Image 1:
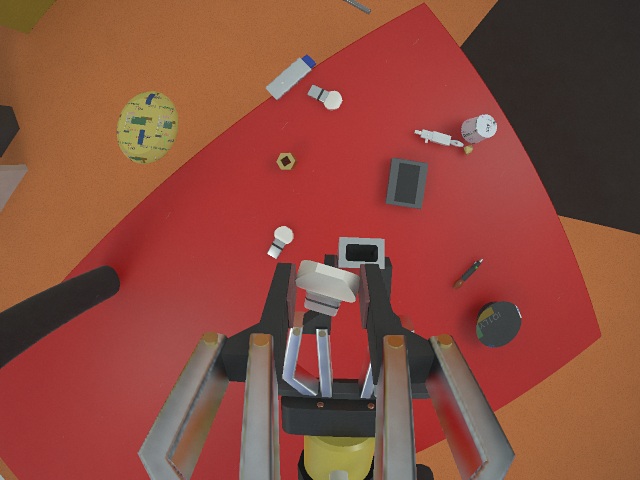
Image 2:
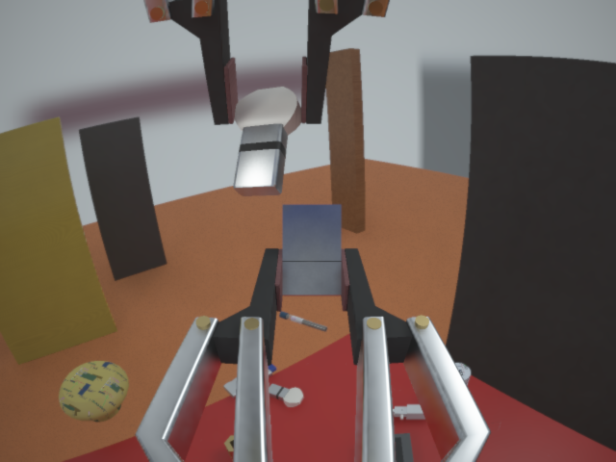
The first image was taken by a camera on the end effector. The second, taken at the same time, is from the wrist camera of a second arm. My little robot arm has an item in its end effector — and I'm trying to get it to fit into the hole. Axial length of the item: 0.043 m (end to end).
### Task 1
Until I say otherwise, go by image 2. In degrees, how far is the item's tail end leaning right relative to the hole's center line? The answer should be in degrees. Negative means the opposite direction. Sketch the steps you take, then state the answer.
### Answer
Tip at (257, 191)
30 mm back along its center line: (267, 117)
If it were straight, that would be at (259, 108)
The difference has a component of 6.9 px right
At about 2.76 px/mm, that's 6.9 / 2.76 = 2.5 mm
Its tail end leans asin(2.5 / 30) = 5° that way, so its tip points left
Final answer: 5

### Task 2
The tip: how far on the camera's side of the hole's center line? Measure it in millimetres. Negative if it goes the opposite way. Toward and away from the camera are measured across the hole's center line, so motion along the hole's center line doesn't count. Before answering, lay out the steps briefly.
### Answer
Image 2: tip at (257, 191), hole at (311, 206)
Image 1: tip at (321, 304), hole at (361, 252)
Let g be the gap along the axis, d the offset away from image 2's camera, and s the offset to the right in image 2
s ≈ -20.1 mm
In image 2 it looks 5.2 mm out along the axis: 0.99 g - 0.12 d - 0.01 s = 5.2
In image 1 it looks -30.2 mm out along the axis: 0.24 g + 0.87 d + 0.44 s = -30.2
Solving: g = 2.0 mm, d = -25.1 mm
Final answer: 25.1

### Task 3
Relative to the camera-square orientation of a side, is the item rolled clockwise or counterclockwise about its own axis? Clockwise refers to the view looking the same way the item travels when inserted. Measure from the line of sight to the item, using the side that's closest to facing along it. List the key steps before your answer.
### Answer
Across its tip, its midline runs from (237, 192) to (277, 190)
Square to the camera, that would run from (235, 188) to (278, 194)
So it's rolled about 24° clockwise
Final answer: clockwise

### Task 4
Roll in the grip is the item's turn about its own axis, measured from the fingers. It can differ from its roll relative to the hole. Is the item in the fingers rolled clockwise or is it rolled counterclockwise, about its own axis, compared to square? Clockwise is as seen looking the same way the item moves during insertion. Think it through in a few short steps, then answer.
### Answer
Across its tip, its midline runs from (237, 192) to (277, 190)
Square in the fingers, that would run from (235, 190) to (279, 193)
So it's rolled about 16° clockwise
Final answer: clockwise

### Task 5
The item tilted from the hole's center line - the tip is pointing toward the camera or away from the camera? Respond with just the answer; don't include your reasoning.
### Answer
toward

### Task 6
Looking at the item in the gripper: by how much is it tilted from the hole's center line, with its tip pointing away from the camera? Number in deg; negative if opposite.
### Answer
-12

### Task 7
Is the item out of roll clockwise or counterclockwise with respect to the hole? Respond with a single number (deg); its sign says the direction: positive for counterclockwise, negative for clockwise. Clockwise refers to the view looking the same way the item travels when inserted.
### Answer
-14

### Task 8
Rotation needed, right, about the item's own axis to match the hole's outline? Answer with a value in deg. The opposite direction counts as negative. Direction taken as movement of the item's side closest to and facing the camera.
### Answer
14

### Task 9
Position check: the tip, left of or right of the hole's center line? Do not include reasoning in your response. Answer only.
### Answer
left

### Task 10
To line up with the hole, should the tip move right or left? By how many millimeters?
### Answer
right, 20.1 mm
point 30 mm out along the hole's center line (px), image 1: (369, 237)
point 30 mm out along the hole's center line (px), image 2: (311, 136)
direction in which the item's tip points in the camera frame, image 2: [-0.07, 0.96, -0.27]
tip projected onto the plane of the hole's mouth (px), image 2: (257, 197)
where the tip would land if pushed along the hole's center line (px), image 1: (321, 305)

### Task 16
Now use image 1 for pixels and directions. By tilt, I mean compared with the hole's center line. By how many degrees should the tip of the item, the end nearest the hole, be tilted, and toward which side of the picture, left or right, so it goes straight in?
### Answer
5° to the right

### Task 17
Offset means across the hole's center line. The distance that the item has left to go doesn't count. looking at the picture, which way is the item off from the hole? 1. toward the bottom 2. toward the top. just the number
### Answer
1

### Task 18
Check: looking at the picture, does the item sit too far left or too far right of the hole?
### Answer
Too far left

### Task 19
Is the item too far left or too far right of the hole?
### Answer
left
